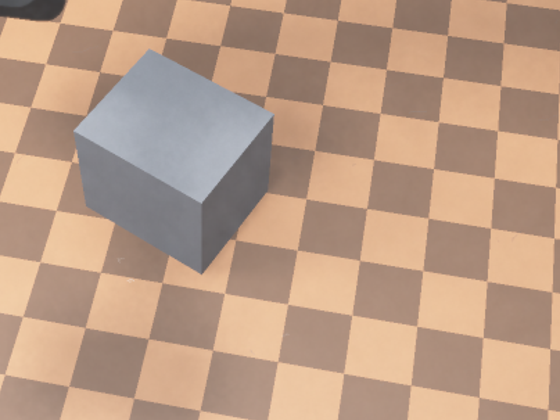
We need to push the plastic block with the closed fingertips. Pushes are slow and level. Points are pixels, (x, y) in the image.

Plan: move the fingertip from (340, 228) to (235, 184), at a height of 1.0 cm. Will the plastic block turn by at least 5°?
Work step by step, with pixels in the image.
In the image, it goes mostly left.
The center of mass is at (175, 162). Projected to the push's height, it's at (176, 185).
The push's line passes above the center of mass.
Pushing left, above the center of mass, turns it counterclockwise.
Answer: Yes
